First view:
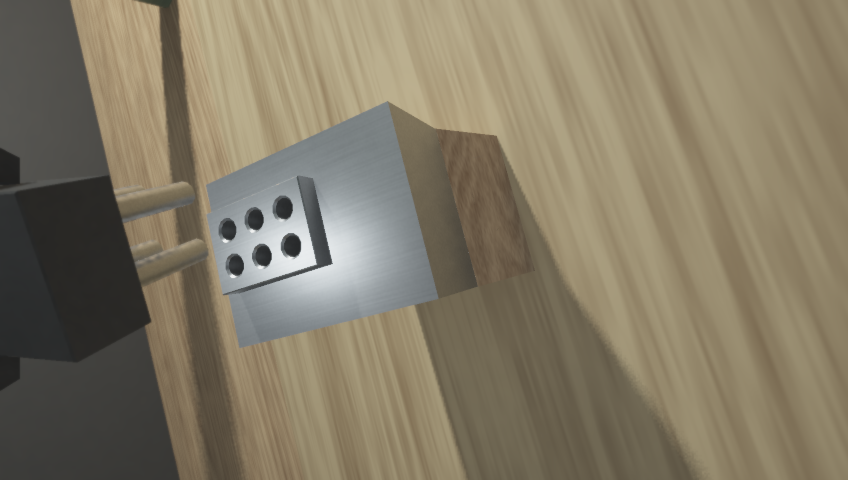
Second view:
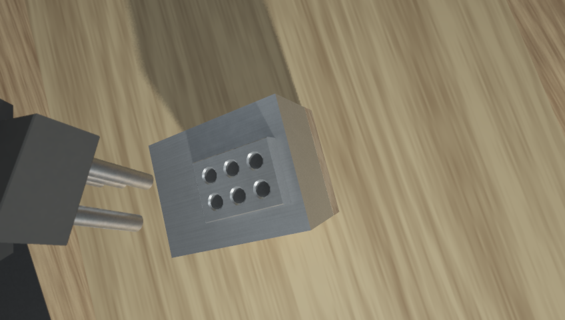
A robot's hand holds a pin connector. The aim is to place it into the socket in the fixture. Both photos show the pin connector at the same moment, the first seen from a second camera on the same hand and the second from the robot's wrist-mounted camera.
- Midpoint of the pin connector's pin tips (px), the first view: (147, 223)
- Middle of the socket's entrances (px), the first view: (257, 238)
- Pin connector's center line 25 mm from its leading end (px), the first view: (19, 262)
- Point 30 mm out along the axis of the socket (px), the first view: (171, 237)
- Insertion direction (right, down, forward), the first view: [0.41, 0.00, 0.91]
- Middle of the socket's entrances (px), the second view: (234, 182)
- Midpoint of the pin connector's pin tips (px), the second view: (118, 200)
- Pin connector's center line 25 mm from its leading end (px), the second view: (21, 181)
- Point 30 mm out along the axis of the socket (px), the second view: (185, 188)
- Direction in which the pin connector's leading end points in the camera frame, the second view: [0.49, 0.29, 0.82]
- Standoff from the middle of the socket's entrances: 45.3 mm
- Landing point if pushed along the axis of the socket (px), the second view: (210, 187)
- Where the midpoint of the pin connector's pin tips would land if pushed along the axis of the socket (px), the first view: (290, 228)
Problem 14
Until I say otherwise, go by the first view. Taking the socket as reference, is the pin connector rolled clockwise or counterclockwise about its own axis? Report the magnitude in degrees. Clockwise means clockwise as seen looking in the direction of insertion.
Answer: Clockwise, 16°
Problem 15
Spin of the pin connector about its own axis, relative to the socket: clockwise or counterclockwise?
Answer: Clockwise
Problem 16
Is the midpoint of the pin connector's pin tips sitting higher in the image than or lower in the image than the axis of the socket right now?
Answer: Higher
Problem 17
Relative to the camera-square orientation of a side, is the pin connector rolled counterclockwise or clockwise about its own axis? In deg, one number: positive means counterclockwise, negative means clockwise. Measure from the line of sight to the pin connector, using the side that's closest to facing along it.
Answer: -11
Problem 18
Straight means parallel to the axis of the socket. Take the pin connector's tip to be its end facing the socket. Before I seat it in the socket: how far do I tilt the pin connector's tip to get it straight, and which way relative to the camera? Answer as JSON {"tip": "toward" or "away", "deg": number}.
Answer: {"tip": "toward", "deg": 7}
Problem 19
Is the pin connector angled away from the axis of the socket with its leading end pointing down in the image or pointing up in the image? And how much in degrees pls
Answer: Up, 17°
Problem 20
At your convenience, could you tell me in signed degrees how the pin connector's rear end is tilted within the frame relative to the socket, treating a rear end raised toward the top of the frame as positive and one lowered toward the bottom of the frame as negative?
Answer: -17°
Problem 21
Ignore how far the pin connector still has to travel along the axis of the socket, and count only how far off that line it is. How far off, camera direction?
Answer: 12.8 mm too close to the camera.
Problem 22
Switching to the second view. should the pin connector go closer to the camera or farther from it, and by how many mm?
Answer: closer to the camera, 13.2 mm
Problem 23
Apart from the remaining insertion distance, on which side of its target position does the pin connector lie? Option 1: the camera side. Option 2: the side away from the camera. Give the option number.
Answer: 2
